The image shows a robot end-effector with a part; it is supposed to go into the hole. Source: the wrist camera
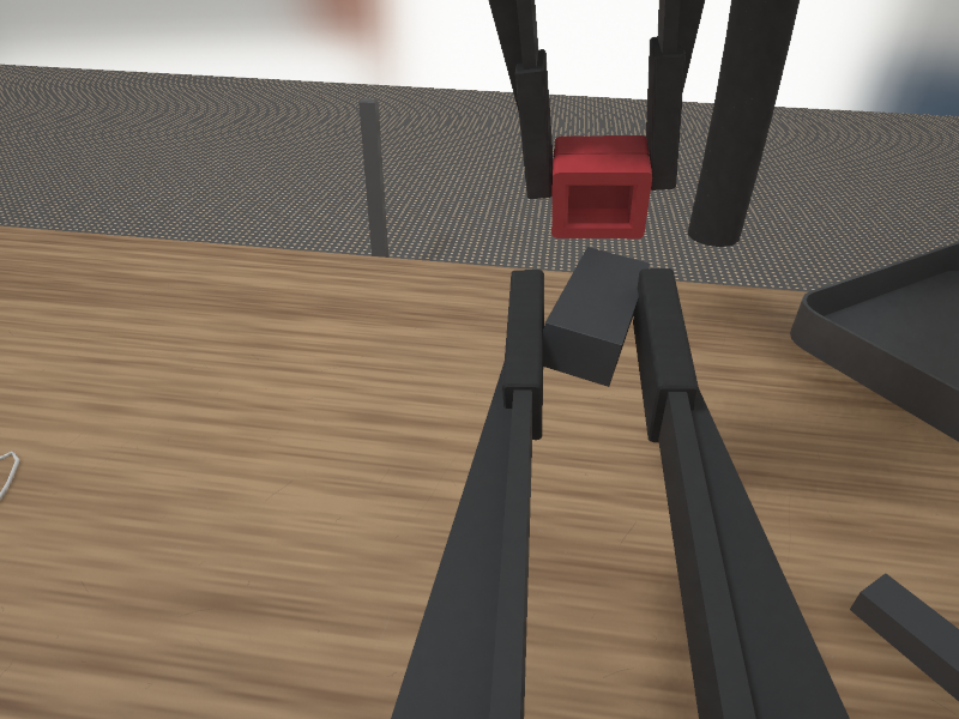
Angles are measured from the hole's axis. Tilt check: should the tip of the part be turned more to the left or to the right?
left
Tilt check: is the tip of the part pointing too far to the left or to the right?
right
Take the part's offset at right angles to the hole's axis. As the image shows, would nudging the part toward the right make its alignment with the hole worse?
Yes
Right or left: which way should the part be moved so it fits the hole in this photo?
left
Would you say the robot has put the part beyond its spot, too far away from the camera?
Yes
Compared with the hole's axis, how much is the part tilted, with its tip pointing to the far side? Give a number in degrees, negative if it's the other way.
+15
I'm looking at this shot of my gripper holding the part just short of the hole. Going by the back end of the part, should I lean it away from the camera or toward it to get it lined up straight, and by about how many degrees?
Away from the camera, 15°
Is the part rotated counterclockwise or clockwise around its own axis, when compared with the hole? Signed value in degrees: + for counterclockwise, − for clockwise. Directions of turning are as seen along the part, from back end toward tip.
-8
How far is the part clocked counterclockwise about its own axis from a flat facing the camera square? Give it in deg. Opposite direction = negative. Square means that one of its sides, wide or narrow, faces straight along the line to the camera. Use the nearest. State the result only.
+8
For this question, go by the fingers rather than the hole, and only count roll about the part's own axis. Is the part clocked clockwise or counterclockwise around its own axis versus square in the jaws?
Clockwise
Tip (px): x=613, y=273
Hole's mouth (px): x=599, y=207
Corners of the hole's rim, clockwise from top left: x=568, y=187, x=633, y=187, x=629, y=225, x=567, y=225
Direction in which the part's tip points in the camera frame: [0.35, -0.52, 0.78]
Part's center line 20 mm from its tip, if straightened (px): x=615, y=321
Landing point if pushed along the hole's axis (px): x=610, y=215
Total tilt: 19°
